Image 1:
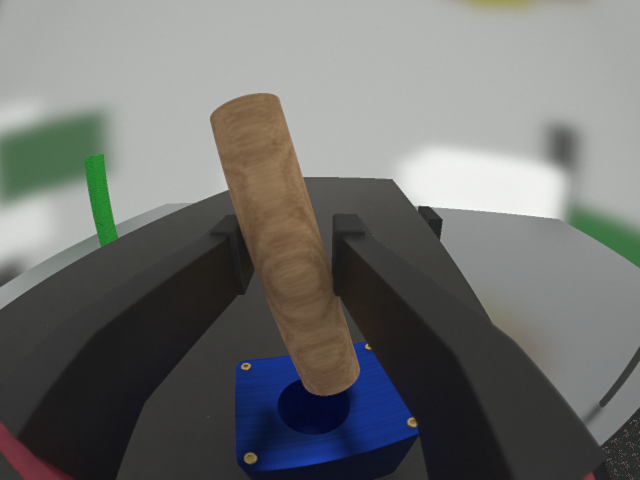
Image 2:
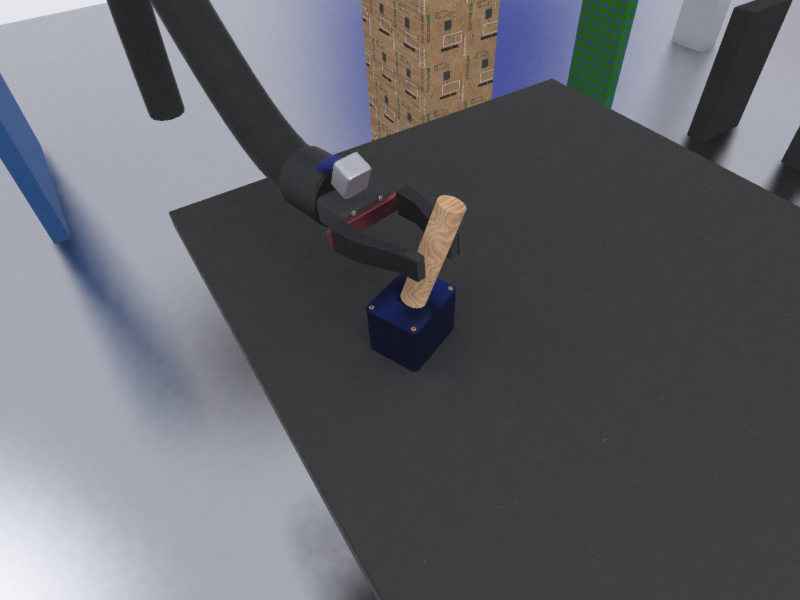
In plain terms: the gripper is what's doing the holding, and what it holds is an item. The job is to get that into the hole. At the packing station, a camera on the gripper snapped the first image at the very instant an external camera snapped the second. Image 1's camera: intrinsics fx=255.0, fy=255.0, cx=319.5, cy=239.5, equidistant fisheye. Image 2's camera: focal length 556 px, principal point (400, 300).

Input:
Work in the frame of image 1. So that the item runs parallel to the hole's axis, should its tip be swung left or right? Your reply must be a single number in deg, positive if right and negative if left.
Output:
-15

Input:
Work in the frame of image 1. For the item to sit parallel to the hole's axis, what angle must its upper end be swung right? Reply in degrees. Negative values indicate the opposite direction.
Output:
+15

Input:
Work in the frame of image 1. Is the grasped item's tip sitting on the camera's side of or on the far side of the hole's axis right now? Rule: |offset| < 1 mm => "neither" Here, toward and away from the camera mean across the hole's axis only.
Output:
Far side

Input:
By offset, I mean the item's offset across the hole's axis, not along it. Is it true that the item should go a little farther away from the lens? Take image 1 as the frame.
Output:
No

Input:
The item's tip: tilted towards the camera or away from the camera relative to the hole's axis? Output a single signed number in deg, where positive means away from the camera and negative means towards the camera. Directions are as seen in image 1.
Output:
-10

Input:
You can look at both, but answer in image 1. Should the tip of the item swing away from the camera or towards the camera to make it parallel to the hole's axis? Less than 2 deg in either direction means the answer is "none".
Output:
Away
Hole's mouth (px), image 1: (313, 403)
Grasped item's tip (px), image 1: (331, 374)
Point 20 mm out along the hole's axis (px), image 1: (312, 376)
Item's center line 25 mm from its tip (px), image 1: (314, 329)
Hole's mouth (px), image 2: (411, 295)
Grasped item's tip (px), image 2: (413, 298)
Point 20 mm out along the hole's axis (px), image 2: (411, 280)
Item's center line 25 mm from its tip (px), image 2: (421, 279)
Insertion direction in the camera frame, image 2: [0.03, 0.69, 0.72]
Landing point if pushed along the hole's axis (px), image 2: (413, 304)
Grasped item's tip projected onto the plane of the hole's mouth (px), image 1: (330, 385)

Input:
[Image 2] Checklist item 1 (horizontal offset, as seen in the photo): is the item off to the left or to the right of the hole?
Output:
Right

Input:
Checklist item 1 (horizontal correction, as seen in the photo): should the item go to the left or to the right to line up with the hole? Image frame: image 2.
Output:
Left
